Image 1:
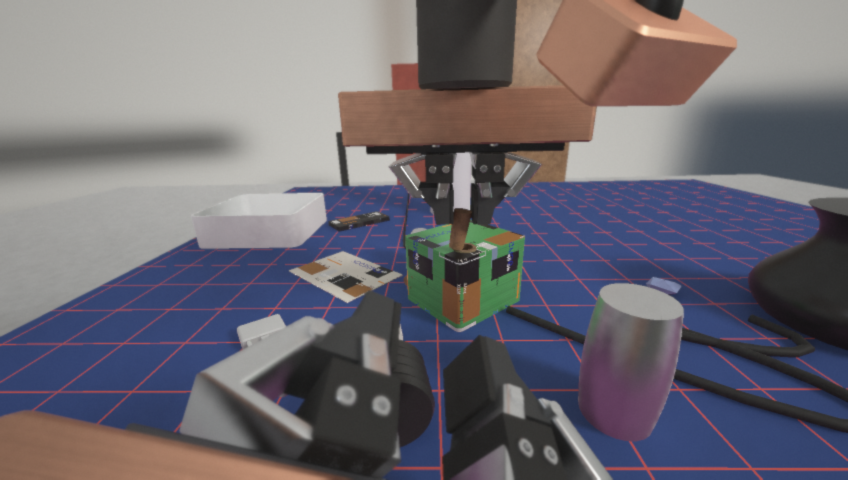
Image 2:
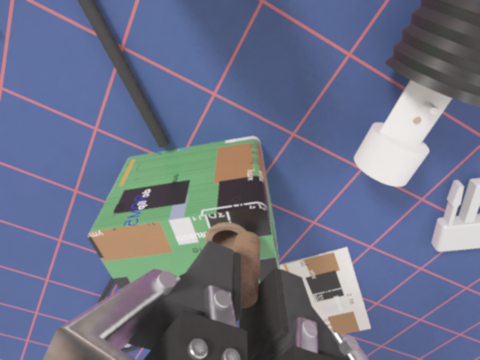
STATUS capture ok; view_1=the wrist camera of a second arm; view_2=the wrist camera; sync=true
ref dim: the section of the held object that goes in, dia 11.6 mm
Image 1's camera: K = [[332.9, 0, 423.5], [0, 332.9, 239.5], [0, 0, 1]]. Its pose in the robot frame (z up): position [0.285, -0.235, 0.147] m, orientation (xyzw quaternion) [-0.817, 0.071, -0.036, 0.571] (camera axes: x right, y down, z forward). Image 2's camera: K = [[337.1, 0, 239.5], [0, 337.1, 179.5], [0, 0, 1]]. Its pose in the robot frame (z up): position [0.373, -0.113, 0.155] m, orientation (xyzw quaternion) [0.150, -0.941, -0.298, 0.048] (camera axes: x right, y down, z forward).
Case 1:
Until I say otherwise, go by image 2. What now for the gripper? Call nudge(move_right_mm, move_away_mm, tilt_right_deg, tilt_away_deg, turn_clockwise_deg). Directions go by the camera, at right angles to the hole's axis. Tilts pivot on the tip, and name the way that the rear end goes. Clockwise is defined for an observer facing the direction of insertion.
nudge(-8.2, 1.7, 7, 6, 0)
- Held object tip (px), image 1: (455, 246)
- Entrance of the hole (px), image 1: (464, 246)
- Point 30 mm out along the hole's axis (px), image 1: (465, 206)
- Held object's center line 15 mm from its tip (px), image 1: (459, 227)
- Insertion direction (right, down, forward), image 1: [0.02, 0.94, 0.34]
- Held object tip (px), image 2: (247, 241)
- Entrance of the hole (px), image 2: (227, 241)
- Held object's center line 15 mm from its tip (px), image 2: (243, 268)
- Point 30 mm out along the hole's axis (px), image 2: (224, 307)
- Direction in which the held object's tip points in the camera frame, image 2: [0.13, -0.48, 0.87]
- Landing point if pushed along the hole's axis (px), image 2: (247, 238)
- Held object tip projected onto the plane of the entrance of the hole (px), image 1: (455, 249)
